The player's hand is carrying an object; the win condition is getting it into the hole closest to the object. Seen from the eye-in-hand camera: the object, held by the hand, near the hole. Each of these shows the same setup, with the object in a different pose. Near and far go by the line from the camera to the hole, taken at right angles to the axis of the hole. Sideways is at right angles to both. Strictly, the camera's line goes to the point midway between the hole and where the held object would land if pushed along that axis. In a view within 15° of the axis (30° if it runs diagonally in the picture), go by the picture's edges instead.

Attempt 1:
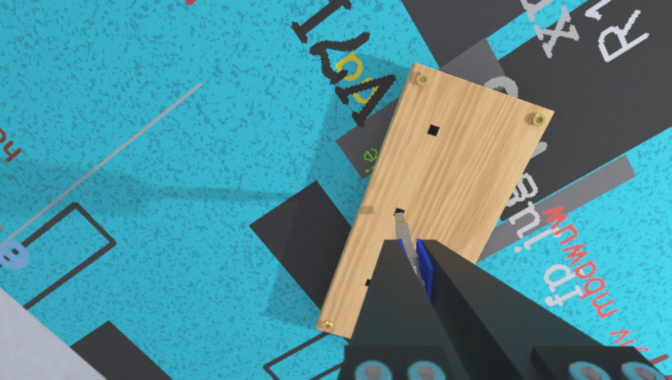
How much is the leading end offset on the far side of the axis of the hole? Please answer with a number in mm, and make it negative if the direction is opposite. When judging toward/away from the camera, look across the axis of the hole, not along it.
-1
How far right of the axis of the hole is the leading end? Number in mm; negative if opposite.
-1
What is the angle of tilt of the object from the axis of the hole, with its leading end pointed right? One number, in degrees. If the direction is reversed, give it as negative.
1.5
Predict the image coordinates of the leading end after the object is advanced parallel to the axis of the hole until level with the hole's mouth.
(397,211)

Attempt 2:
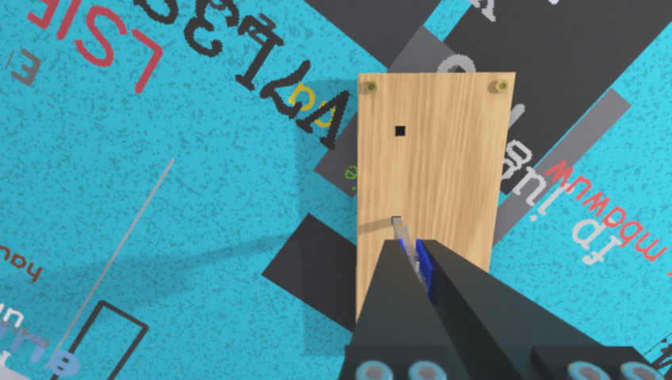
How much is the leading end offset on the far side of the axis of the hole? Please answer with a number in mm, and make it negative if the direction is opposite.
0
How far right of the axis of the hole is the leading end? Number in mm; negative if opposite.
0
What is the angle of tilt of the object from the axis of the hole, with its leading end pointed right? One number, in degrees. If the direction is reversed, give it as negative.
0.0
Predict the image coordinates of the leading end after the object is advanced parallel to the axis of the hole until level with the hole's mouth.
(396,220)

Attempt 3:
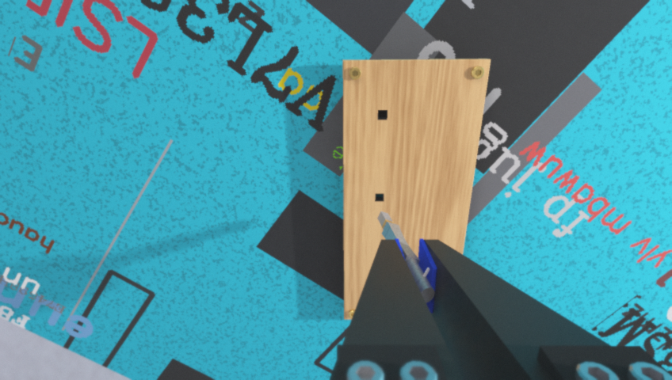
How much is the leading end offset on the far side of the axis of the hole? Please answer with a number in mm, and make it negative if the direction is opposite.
1
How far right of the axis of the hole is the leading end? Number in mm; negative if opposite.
0
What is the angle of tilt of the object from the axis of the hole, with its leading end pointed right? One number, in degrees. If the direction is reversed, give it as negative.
-8.4
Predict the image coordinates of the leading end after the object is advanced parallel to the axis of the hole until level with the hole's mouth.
(379,199)

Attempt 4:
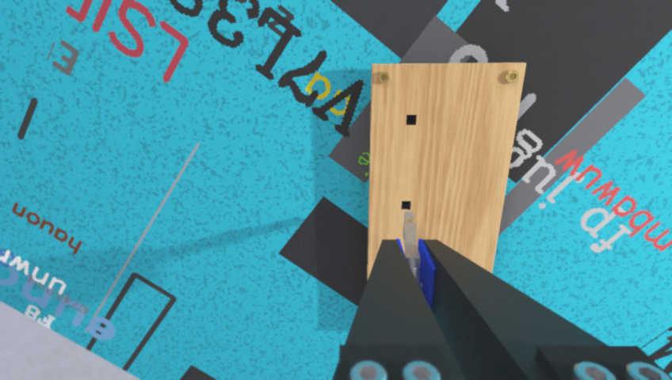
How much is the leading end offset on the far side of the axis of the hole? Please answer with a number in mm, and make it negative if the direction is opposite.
0
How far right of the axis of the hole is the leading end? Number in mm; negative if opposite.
0
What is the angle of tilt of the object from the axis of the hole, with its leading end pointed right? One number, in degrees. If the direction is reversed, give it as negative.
4.3
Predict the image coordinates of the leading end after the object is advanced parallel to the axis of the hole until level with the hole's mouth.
(406,205)
